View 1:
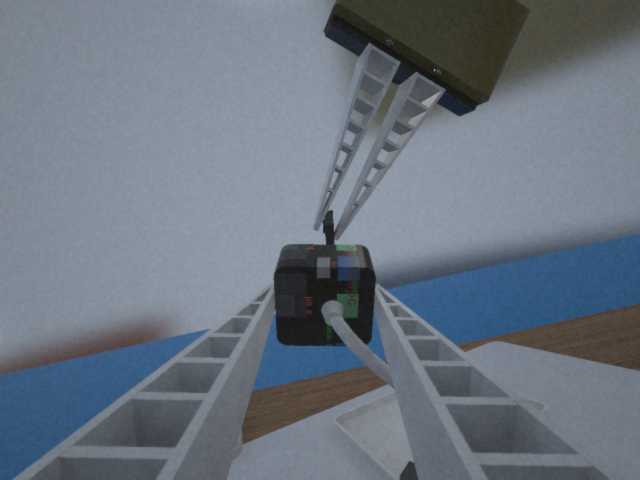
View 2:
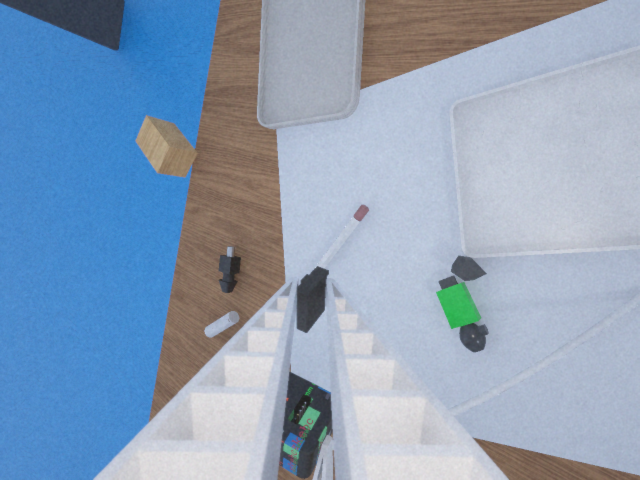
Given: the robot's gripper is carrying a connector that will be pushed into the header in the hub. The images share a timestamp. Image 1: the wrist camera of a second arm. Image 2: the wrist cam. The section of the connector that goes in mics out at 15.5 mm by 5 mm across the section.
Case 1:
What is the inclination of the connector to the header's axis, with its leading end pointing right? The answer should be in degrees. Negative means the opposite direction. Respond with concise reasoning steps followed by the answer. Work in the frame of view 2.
Leading end at (311, 319)
20 mm back along its center line: (312, 282)
If it were straight, that would be at (315, 281)
The difference has a component of 2.7 px left
At about 2.58 px/mm, that's 2.7 / 2.58 = 1.0 mm
Its tail end leans asin(1.0 / 20) = 3° that way, so its leading end points right
Answer: 3
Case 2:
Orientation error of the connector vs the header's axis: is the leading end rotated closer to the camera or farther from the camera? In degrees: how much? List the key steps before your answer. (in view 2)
If it were straight, the connector would be seen about 46° from end-on
It's seen about 43° from end-on
Its tail end leans 46 - 43 = 3° closer to the camera, so its leading end points farther from the camera
Answer: 3° farther
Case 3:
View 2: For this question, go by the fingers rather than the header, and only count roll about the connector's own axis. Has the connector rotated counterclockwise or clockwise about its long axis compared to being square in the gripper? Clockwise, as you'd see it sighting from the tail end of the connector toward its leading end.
clockwise
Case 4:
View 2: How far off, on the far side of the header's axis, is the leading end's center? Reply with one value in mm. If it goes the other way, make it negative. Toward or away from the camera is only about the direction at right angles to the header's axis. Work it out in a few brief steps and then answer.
View 2: leading end at (311, 319), header at (300, 408)
View 1: leading end at (330, 236), header at (331, 282)
Let g be the gap along the axis, d the offset away from view 2's camera, and s the offset to the right in view 2
s ≈ 0.6 mm
In view 2 it looks 33.9 mm out along the axis: 0.55 g + 0.84 d = 33.9
In view 1 it looks 26.8 mm out along the axis: 0.48 g - 0.78 d - 0.39 s = 26.8
Solving: g = 59.1 mm, d = 1.7 mm
Answer: 1.7
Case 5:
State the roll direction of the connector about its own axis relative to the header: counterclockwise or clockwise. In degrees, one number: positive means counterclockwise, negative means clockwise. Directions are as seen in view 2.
-2
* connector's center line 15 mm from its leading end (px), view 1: (329, 226)
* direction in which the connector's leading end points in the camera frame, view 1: [0.01, 0.44, -0.90]
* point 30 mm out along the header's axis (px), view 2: (304, 368)
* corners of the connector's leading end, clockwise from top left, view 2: (315, 305), (325, 310), (306, 334), (296, 329)
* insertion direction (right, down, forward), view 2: [-0.09, 0.85, 0.52]
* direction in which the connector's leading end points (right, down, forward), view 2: [-0.03, 0.83, 0.56]
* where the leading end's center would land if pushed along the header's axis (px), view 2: (302, 405)
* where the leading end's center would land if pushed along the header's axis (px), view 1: (331, 285)
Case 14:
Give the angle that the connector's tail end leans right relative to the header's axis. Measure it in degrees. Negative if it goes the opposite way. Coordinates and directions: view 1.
-1
